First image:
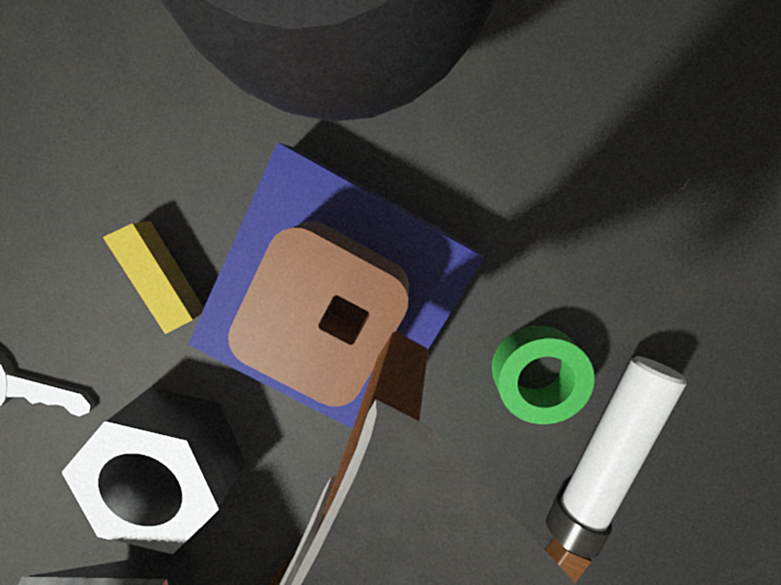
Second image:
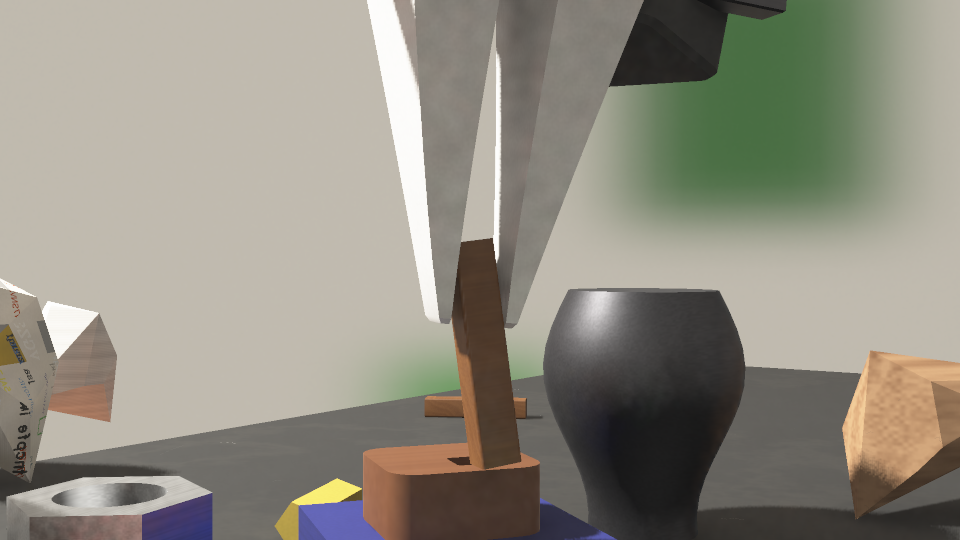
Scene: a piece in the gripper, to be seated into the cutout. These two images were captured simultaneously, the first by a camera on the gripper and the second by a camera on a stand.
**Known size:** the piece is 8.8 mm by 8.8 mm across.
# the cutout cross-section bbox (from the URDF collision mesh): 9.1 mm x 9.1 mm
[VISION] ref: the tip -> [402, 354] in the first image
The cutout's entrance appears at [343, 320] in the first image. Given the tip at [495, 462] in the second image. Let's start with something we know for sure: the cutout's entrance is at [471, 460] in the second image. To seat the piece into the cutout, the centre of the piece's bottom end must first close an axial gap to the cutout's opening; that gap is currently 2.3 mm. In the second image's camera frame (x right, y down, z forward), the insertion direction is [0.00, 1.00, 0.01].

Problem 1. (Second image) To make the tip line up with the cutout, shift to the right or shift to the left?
left

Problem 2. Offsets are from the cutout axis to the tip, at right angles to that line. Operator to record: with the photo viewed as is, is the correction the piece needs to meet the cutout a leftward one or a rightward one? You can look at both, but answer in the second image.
Leftward

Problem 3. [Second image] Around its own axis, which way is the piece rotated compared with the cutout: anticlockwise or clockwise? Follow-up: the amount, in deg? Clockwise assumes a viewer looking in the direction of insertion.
0°

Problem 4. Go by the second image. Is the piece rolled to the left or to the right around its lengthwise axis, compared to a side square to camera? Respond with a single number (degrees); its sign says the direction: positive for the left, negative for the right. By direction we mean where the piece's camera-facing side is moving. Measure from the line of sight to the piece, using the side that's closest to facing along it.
-19

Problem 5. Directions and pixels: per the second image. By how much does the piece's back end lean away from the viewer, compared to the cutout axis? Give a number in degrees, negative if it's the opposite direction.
-1

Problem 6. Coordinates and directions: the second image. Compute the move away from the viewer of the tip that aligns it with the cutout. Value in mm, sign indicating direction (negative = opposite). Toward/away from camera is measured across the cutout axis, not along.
14

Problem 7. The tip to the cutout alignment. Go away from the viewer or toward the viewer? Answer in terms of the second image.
away
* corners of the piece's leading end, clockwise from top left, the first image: [394, 329], [429, 349], [410, 379], [375, 360]
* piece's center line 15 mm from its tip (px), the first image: [392, 393]
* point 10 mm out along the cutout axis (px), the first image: [335, 336]
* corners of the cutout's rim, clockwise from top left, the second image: [445, 458], [483, 455], [497, 462], [458, 465]
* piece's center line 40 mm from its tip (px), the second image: [471, 272]
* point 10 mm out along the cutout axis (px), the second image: [471, 415]
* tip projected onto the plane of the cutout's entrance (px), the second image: [495, 473]
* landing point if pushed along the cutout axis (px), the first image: [402, 350]

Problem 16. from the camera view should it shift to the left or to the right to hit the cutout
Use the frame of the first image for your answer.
to the left

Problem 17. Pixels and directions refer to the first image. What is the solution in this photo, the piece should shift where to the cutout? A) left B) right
A

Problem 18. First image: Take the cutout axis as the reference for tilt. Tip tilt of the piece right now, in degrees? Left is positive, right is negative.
-3°

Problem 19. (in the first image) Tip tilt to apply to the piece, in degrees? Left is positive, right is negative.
+3°
